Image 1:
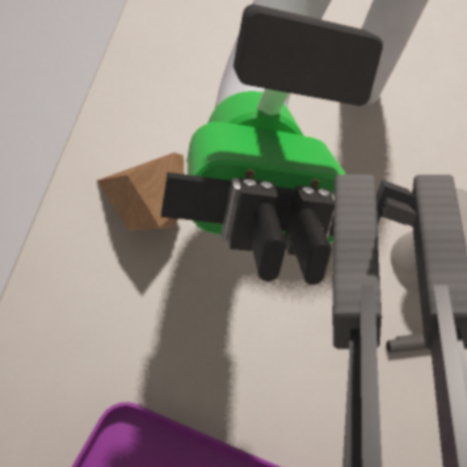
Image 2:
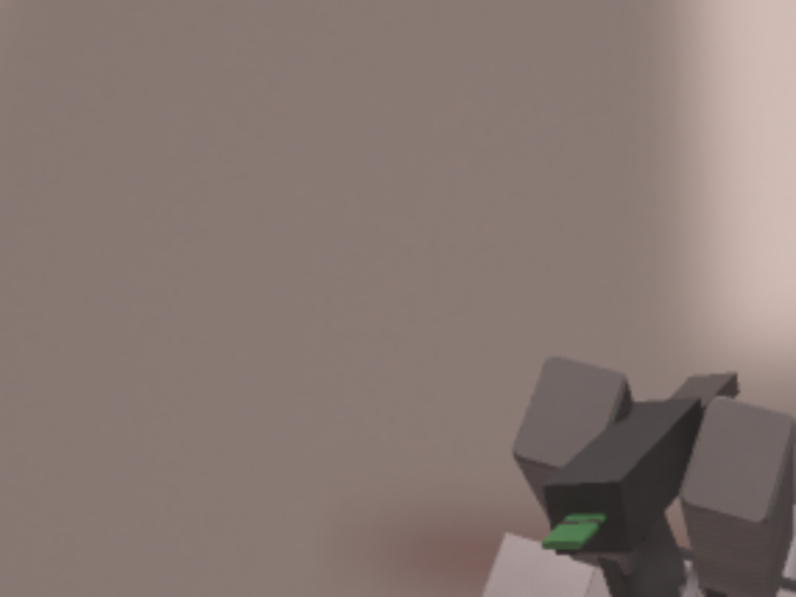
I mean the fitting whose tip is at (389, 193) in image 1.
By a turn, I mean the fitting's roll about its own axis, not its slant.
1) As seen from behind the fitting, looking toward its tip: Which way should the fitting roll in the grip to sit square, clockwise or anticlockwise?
Anticlockwise

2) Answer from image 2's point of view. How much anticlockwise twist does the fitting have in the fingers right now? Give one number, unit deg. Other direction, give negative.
20

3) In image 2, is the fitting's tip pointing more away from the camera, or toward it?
Toward

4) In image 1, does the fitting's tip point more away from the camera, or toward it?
Away
